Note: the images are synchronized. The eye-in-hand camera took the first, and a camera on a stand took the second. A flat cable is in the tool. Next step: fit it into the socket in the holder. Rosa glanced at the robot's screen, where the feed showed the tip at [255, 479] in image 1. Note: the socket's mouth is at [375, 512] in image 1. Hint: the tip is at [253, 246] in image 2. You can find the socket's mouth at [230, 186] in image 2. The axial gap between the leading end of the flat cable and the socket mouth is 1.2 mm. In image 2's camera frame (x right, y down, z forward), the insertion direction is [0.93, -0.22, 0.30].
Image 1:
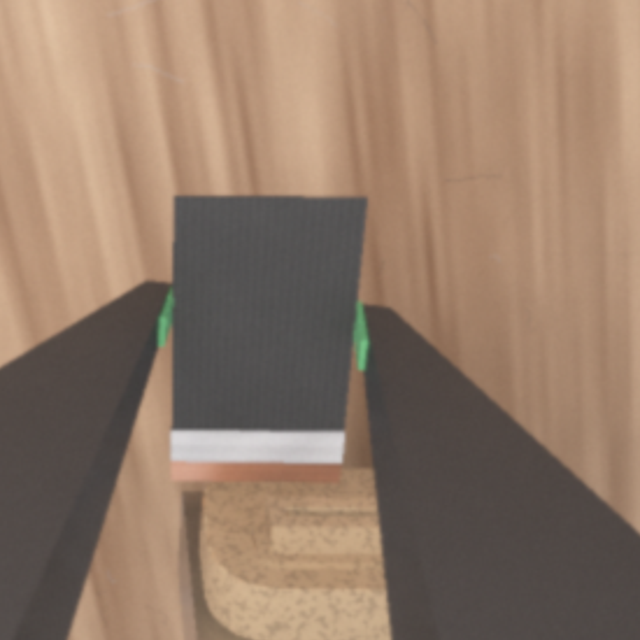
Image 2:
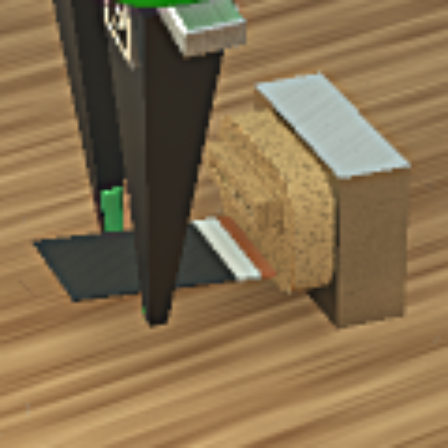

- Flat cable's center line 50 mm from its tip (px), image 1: [269, 201]
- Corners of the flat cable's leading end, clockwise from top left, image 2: [231, 216], [276, 272], [276, 276], [230, 220]
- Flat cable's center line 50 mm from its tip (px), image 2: [55, 270]
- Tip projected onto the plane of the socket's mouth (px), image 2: [257, 245]
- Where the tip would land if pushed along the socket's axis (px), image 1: [254, 485]

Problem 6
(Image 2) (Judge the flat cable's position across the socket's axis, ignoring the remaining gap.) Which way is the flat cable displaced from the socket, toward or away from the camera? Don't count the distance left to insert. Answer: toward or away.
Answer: toward

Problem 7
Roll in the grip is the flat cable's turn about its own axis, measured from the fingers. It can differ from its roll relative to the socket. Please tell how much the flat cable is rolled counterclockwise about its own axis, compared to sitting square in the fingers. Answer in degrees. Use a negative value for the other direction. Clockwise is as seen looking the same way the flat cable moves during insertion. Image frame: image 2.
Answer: 8

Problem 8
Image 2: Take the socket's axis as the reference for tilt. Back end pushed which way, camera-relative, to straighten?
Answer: Away from the camera.

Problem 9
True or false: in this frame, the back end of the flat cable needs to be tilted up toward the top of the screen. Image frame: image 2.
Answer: False

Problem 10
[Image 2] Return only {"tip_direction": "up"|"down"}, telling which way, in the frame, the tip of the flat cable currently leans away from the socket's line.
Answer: {"tip_direction": "down"}

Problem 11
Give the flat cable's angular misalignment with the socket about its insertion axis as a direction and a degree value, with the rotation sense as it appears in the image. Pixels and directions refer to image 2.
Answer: clockwise 3 deg

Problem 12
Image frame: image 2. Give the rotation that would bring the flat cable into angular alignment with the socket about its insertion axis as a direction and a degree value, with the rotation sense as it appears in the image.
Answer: anticlockwise 3 deg
